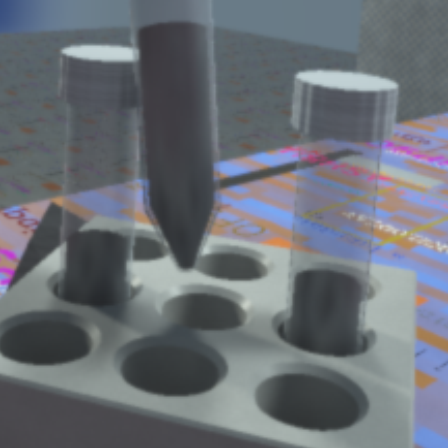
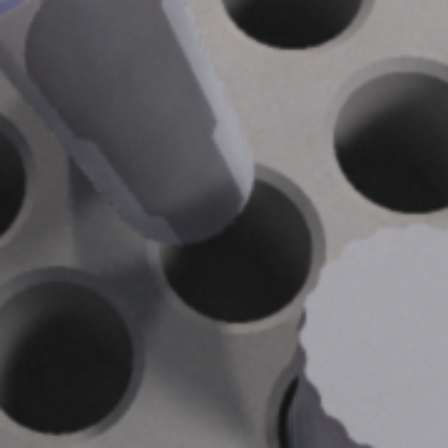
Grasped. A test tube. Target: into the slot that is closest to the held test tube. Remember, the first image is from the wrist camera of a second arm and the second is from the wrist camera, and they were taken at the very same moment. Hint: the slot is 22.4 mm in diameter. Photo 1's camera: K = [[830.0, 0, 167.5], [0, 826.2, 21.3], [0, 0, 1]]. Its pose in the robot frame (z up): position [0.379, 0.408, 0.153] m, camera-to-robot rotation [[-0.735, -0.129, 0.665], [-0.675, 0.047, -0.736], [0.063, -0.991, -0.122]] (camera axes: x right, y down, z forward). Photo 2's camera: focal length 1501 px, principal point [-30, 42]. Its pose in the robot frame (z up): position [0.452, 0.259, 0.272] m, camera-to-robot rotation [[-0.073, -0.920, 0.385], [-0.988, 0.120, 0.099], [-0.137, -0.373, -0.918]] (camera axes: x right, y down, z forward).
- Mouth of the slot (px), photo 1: [204, 305]
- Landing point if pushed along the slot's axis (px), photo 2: [200, 226]

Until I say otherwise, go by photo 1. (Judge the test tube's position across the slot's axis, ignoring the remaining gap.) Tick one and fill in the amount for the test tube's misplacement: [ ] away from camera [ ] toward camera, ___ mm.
Toward camera, 1.6 mm
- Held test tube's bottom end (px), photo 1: [186, 267]
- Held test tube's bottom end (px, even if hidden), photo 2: [200, 207]
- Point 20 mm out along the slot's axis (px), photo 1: [209, 232]
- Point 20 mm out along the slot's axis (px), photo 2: [239, 207]
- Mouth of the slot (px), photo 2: [235, 245]

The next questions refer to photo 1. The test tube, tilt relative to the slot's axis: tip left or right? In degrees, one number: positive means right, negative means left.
7

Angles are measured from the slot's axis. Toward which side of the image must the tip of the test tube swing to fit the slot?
Left

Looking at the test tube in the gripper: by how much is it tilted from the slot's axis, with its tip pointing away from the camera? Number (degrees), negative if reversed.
7

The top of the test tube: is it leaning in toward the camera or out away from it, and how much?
In toward the camera, 7 degrees
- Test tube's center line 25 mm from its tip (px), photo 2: [168, 154]
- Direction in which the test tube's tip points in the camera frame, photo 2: [0.30, 0.36, 0.88]
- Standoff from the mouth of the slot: 10.6 mm
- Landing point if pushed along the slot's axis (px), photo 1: [183, 306]

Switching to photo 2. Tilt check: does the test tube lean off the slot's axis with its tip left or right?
Right

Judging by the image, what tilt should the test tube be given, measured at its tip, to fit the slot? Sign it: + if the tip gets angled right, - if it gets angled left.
-9°
